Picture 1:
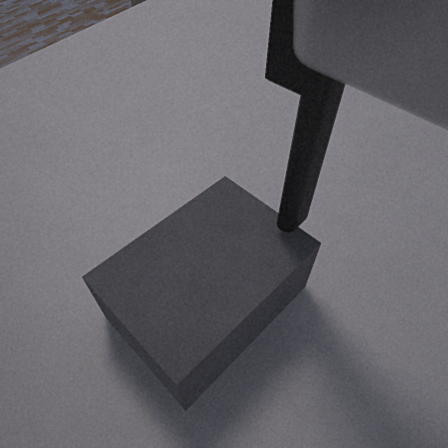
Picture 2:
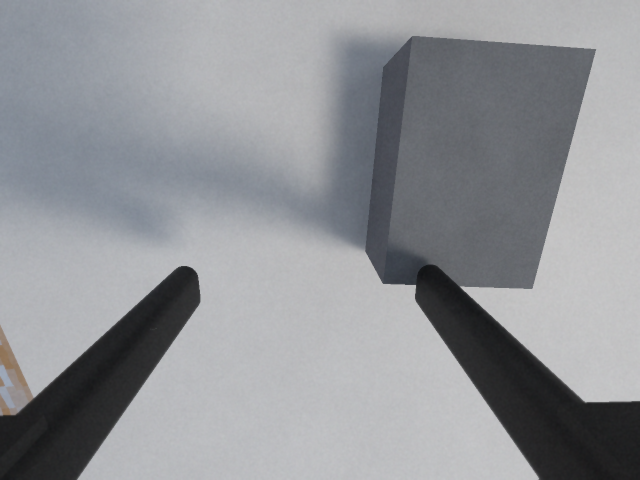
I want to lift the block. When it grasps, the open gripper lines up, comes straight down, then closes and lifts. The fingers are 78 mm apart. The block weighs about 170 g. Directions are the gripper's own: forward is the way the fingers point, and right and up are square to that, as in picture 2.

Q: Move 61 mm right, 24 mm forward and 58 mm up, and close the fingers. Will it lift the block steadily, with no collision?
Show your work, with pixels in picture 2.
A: Open fingertips: (365, 120) and (563, 122)
Their height above the table: 20 mm
Way in: clear.
The fingers overlap it by 19 mm from their tips.
Width at the pads: 58 mm
Once gripped, the pads press on it head-on.
Weight: about 170 g
Center of mass: (454, 173), 20 mm horizontally from the middle of where it's gripped
The pads can hold that.
Answer: Yes.

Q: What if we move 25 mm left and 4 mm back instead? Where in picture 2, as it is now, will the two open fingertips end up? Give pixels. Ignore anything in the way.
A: (121, 294) and (349, 291)

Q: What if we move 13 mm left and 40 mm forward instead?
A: (199, 251) and (361, 251)
